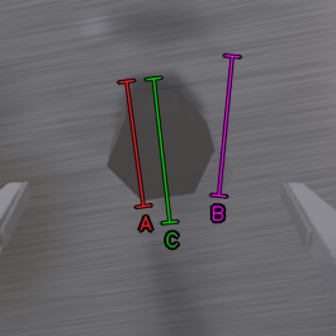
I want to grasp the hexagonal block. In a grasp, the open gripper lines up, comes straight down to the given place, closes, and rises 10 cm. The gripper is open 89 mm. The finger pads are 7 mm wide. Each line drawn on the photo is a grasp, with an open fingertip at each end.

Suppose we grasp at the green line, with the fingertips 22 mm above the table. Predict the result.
It's held firmly, and lifts cleanly.
